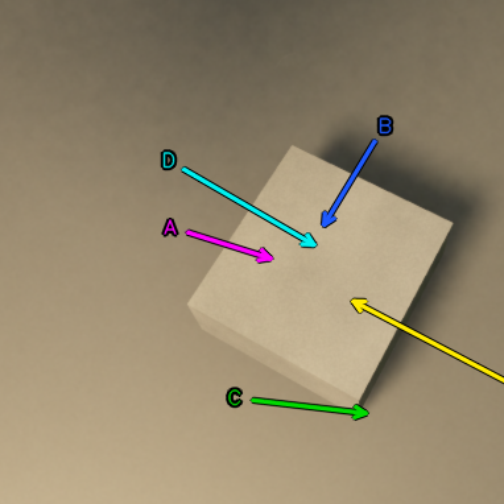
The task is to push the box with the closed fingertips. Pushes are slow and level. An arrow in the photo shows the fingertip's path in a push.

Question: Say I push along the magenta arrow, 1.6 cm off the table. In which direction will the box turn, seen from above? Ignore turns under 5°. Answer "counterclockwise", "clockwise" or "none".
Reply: none
